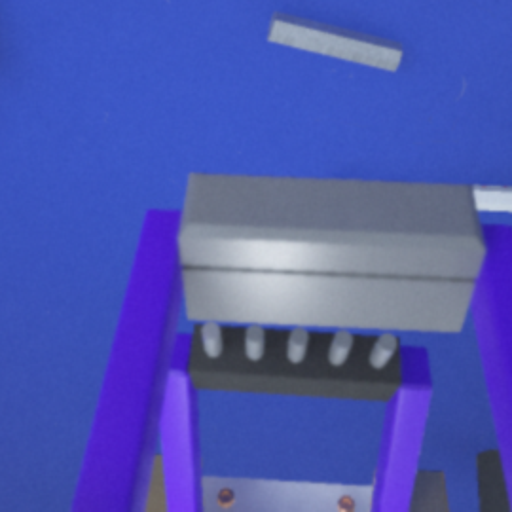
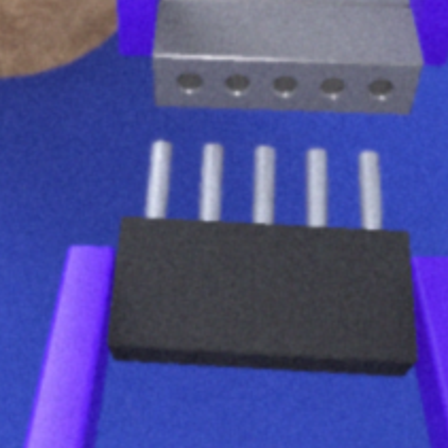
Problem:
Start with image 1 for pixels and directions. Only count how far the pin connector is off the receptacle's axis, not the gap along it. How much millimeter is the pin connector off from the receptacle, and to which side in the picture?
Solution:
3.6 mm to the left
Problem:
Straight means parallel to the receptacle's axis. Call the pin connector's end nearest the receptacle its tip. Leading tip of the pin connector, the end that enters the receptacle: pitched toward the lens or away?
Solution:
Toward the lens
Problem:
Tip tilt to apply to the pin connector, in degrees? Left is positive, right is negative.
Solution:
+2.2°
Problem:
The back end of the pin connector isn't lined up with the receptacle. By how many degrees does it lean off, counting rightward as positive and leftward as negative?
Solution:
-2.2°
